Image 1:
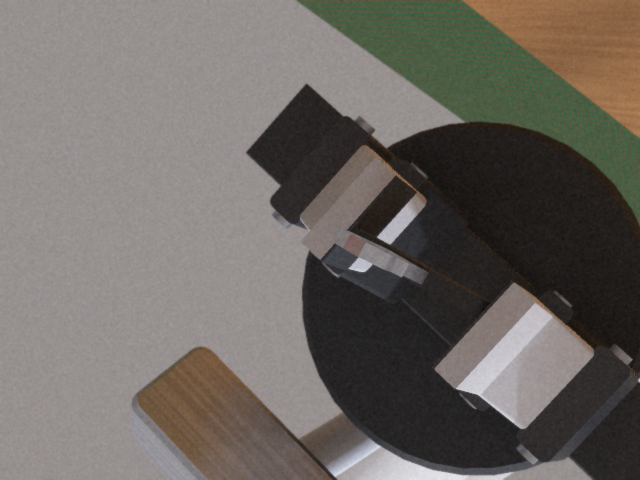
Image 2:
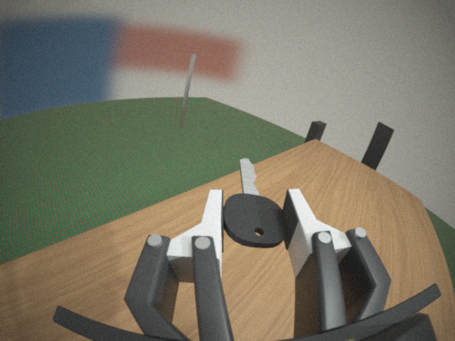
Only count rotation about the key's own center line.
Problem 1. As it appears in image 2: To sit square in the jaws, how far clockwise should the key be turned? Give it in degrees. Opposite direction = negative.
-13
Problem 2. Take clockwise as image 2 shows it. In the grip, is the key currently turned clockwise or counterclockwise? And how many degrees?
Clockwise, 13°
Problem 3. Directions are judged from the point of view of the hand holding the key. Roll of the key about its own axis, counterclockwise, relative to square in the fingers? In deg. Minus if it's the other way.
-13
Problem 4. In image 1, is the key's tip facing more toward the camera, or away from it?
Toward
